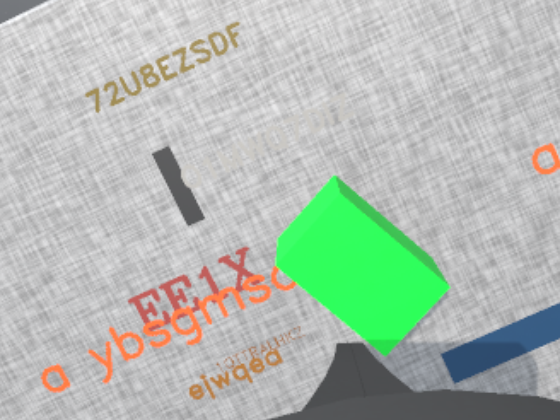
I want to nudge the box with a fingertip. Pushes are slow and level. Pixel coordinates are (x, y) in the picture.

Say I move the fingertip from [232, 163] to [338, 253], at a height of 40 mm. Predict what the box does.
It slides along with almost no turn.
